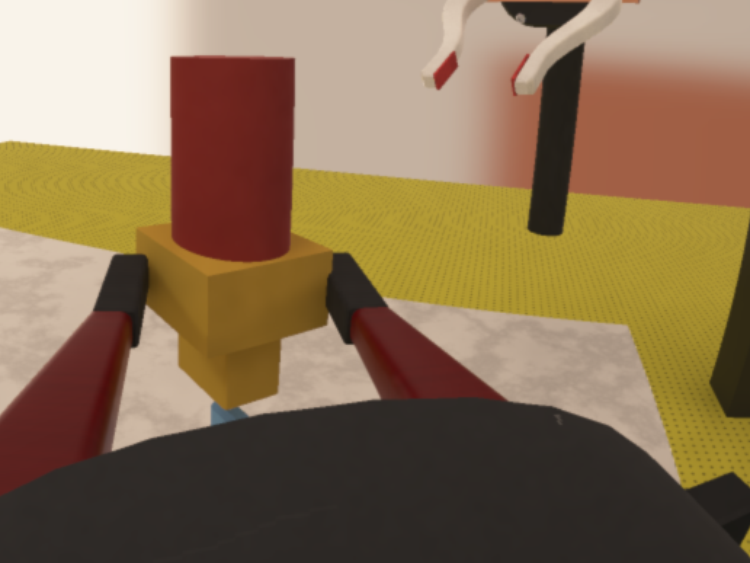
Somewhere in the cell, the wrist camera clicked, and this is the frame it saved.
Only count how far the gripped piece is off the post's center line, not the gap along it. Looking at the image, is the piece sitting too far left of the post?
Yes

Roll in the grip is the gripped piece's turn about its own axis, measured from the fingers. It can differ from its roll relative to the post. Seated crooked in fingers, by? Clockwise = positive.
-27°

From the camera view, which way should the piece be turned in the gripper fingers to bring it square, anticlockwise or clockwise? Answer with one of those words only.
clockwise

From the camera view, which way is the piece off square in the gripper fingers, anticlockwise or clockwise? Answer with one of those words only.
anticlockwise
